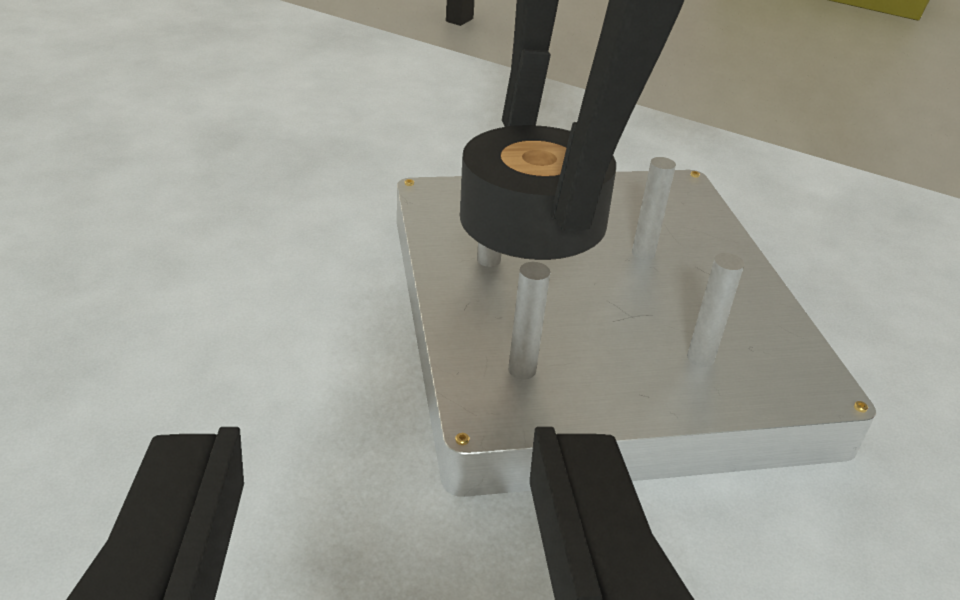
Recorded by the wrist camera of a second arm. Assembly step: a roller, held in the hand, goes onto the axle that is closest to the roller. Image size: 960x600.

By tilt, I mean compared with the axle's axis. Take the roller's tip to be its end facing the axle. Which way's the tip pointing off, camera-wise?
Toward the camera.
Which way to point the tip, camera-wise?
Away from the camera.
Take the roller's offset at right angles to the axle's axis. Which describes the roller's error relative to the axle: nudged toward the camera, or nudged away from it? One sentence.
It's nudged toward the camera.
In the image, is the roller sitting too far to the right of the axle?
No
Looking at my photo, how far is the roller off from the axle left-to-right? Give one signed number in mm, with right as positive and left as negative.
-2 mm
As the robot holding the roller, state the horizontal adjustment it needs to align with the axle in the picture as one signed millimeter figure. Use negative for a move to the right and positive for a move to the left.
-2 mm
